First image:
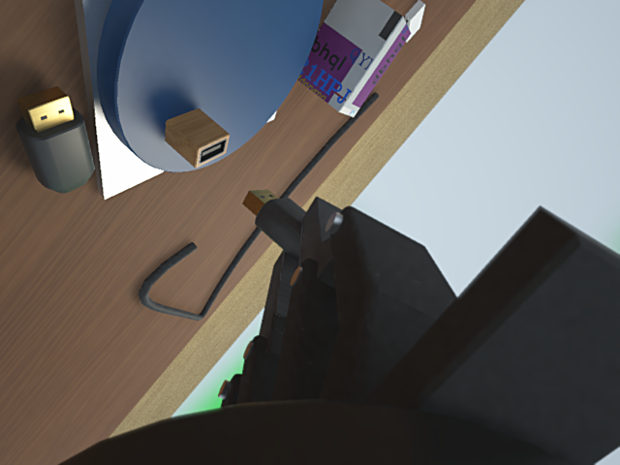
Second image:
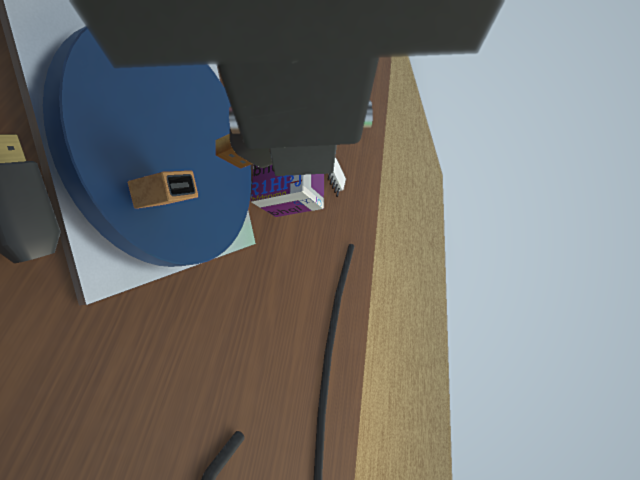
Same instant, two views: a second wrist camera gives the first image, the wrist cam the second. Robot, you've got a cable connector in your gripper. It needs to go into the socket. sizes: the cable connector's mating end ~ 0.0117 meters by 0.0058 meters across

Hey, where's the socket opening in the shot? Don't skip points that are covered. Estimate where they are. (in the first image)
[212, 151]
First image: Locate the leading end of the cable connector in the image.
[255, 196]
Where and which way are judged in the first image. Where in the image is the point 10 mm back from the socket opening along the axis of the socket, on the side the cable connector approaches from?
[230, 166]
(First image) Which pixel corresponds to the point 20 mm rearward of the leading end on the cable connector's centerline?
[295, 230]
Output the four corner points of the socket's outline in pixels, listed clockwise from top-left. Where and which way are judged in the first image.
[201, 150], [225, 139], [223, 151], [199, 163]
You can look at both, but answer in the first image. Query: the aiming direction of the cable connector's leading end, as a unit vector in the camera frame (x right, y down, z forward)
[-0.73, -0.61, 0.31]
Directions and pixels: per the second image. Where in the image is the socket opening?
[181, 184]
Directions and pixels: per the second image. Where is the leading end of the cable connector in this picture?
[228, 154]
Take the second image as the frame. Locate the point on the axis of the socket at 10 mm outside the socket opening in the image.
[202, 179]
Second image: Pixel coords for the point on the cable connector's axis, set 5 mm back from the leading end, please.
[239, 150]
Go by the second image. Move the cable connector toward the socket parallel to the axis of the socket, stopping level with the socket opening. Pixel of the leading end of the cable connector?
[164, 172]
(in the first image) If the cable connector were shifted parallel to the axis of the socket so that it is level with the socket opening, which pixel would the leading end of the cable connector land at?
[200, 148]
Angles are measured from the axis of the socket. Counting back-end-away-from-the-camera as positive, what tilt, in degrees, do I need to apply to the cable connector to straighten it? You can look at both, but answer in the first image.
6.9 degrees
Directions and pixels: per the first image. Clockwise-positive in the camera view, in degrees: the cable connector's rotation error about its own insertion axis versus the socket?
25.1°
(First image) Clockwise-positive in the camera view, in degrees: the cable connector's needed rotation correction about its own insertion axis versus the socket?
-25.1°
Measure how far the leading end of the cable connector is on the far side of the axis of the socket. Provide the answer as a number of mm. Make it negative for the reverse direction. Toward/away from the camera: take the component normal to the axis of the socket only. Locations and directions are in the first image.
-8.5
